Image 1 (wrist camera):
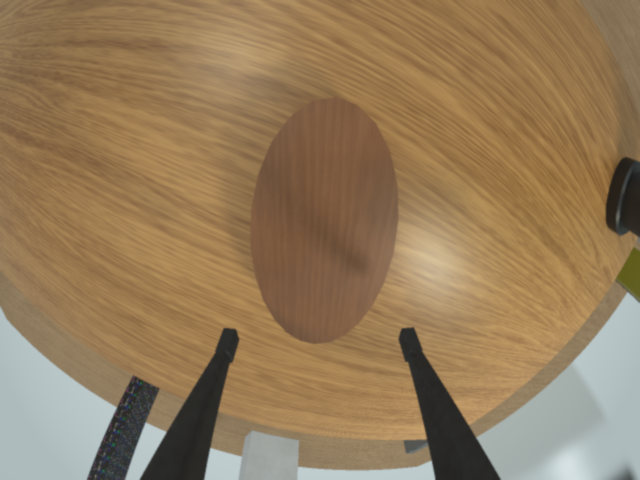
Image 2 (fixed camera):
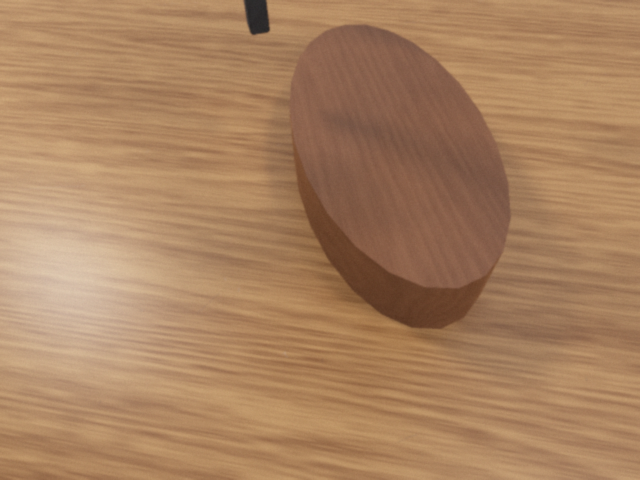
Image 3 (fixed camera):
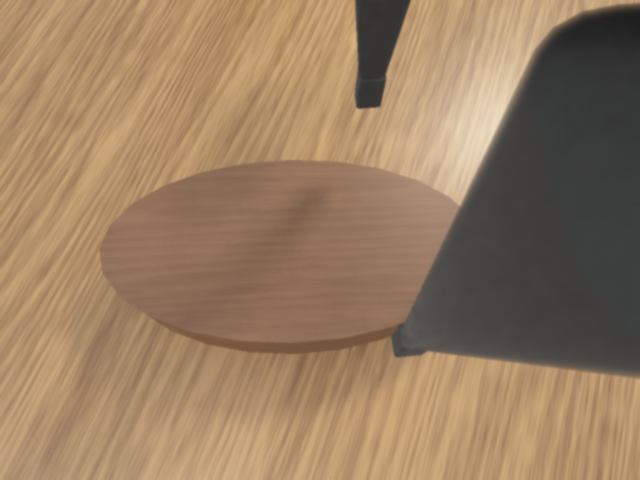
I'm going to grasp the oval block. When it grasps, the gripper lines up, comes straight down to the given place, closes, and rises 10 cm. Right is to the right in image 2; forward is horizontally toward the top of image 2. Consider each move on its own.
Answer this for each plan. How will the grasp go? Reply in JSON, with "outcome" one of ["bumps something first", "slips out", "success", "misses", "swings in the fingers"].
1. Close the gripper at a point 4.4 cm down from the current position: {"outcome": "success"}
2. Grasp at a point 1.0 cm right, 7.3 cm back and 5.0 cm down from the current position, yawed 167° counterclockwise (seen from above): {"outcome": "success"}
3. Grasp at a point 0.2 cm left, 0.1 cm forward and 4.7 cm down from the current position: {"outcome": "success"}
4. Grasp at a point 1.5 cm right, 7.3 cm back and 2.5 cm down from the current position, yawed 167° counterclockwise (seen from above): {"outcome": "misses"}
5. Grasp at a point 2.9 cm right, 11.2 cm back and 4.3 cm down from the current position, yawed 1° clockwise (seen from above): {"outcome": "misses"}
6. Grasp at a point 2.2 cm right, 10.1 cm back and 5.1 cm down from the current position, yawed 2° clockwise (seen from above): {"outcome": "slips out"}
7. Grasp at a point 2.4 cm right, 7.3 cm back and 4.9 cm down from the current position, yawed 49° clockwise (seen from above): {"outcome": "bumps something first"}
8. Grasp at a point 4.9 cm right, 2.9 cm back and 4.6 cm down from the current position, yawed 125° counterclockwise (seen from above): {"outcome": "bumps something first"}
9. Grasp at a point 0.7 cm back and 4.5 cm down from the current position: {"outcome": "success"}
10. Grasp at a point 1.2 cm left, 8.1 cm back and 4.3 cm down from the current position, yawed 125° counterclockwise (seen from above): {"outcome": "slips out"}
